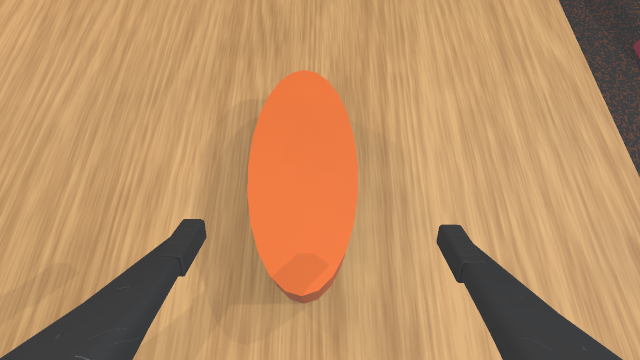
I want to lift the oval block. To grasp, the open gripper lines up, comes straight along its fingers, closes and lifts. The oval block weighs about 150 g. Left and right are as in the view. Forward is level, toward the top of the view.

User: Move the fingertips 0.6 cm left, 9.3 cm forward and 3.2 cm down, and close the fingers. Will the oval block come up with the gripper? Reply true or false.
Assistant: false

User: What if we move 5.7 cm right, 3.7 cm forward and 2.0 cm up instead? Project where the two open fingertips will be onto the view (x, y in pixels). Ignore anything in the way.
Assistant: [368, 109] and [603, 113]

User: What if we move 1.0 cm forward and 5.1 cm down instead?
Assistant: [239, 241] and [402, 244]

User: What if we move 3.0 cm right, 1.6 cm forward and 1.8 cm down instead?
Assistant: [296, 205] and [489, 209]

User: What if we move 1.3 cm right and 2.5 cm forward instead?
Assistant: [248, 166] and [460, 170]

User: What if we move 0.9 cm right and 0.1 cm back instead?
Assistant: [230, 230] and [462, 235]

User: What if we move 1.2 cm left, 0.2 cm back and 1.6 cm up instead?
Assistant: [150, 219] and [417, 225]

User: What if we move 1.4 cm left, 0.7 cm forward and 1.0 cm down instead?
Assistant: [178, 219] and [388, 223]
